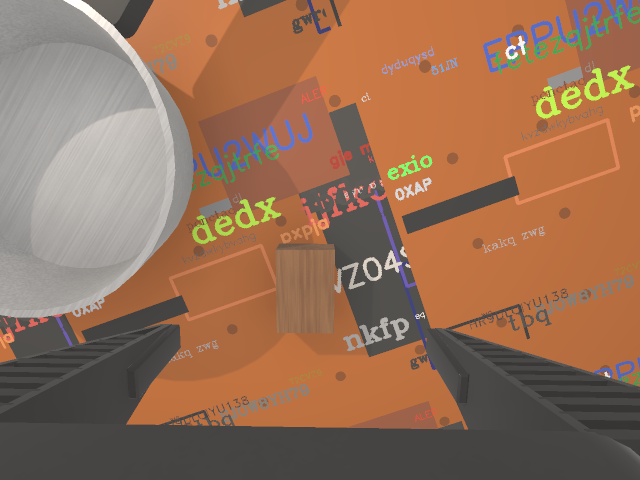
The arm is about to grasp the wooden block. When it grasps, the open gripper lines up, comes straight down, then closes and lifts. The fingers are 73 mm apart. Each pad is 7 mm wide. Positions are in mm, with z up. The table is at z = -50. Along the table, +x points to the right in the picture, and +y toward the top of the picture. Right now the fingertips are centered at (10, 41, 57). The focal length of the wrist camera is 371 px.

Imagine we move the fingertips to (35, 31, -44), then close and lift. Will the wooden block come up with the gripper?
No.

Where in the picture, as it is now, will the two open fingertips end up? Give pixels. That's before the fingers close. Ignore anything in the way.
(291, 279) and (419, 280)

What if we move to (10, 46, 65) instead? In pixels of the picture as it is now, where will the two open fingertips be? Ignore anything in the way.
(169, 332) and (434, 336)

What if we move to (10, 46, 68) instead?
(164, 338) and (438, 342)

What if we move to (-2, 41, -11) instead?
(209, 276) and (361, 278)

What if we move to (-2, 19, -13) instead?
(213, 319) and (360, 321)

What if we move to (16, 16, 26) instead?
(229, 363) and (415, 366)

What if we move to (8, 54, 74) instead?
(143, 316) and (436, 320)

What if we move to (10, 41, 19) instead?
(216, 295) and (399, 298)
